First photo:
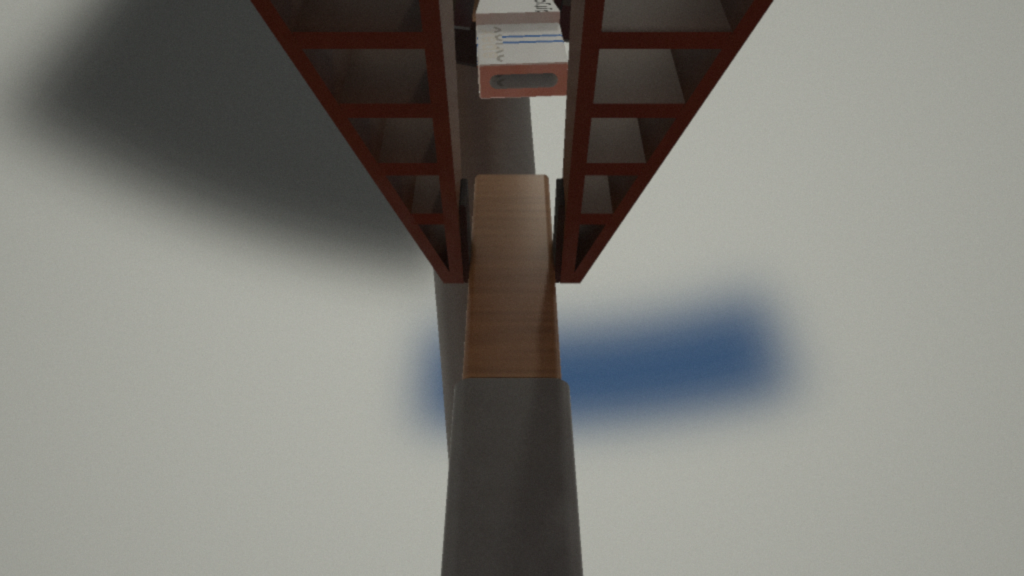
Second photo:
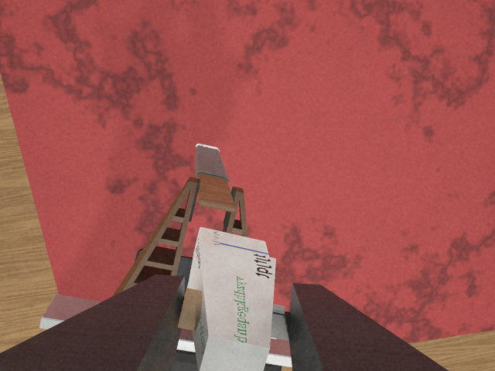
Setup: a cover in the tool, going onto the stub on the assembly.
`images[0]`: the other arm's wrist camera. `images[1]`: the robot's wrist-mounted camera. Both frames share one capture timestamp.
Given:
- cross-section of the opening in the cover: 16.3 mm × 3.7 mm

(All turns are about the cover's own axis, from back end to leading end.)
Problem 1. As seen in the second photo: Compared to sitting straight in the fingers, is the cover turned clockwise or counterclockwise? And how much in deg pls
Clockwise, 11 deg
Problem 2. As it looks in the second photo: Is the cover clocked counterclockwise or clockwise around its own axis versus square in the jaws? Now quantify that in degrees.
Clockwise, 11 deg
